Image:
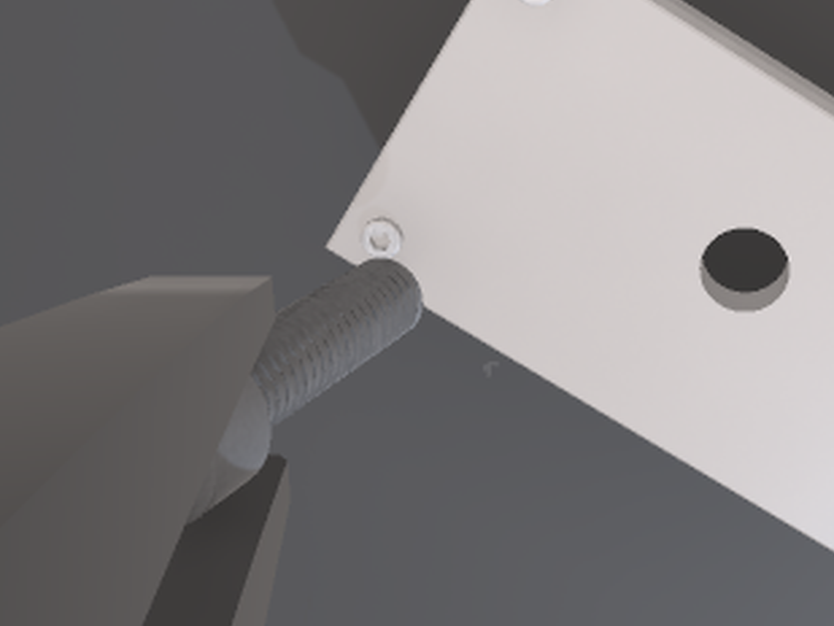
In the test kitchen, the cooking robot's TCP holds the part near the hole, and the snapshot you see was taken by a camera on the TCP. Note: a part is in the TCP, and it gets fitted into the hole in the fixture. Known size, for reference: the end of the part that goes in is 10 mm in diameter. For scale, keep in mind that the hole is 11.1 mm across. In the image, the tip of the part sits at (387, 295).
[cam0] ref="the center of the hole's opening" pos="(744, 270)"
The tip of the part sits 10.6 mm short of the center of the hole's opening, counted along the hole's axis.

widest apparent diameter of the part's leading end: 81 px
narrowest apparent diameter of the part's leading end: 66 px
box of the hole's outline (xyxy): [699, 227, 789, 312]
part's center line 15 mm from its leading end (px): (317, 340)
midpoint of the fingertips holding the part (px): (225, 385)
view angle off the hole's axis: 20°
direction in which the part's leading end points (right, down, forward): [0.34, -0.25, 0.91]
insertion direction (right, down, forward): [0.07, -0.29, 0.95]
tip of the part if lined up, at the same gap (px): (744, 302)
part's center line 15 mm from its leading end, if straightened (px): (353, 346)
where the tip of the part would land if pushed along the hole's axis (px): (409, 264)
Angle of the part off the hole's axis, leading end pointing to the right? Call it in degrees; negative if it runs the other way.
15
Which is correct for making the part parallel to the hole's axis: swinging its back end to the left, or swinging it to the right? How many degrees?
15° right
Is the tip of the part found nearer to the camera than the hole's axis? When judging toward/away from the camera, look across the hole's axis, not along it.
no
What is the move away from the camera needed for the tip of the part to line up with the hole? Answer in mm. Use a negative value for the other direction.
-14.0
